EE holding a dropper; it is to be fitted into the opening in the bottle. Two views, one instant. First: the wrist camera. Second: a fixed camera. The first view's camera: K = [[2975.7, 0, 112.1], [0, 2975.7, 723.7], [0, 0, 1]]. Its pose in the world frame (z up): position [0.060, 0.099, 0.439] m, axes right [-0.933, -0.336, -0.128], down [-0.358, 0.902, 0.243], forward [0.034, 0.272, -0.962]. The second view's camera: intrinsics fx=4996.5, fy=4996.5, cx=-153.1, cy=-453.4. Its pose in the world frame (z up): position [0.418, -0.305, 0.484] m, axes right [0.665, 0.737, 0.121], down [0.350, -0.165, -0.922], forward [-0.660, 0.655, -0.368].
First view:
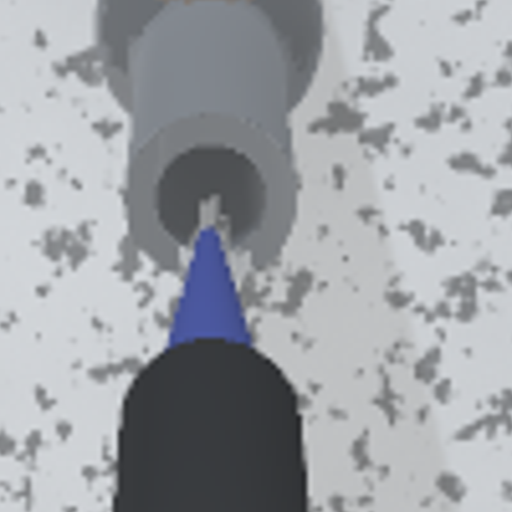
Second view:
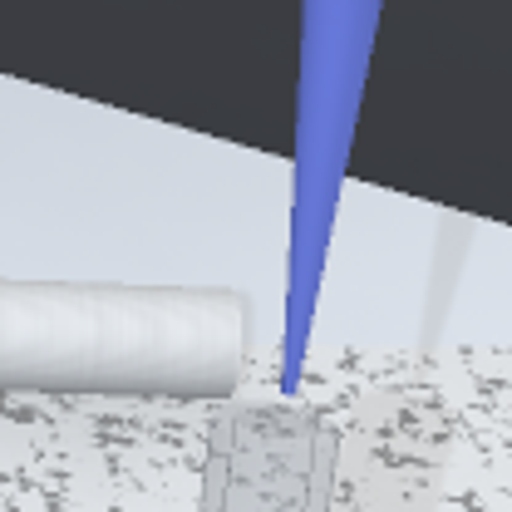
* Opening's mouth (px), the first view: (210, 199)
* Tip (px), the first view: (208, 237)
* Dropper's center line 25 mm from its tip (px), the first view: (209, 314)
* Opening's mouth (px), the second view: (276, 423)
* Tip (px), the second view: (288, 393)
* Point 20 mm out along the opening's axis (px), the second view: (296, 271)
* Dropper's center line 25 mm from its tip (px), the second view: (314, 203)
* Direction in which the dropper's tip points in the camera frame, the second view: [-0.12, 0.98, 0.17]
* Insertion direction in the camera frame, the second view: [-0.12, 0.98, 0.17]
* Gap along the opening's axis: 3.4 mm
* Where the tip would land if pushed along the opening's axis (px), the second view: (285, 418)
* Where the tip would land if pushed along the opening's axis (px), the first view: (208, 227)
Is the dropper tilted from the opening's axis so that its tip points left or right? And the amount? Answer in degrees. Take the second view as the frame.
0°
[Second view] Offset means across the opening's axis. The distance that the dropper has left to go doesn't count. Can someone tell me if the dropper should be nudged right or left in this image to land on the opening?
It should be nudged left.
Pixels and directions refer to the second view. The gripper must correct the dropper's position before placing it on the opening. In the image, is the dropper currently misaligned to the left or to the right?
To the right
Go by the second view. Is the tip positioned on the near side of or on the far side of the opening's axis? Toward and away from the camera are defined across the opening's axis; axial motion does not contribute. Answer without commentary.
Far side
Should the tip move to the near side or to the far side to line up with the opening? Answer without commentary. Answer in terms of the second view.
Near side
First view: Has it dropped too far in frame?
Yes
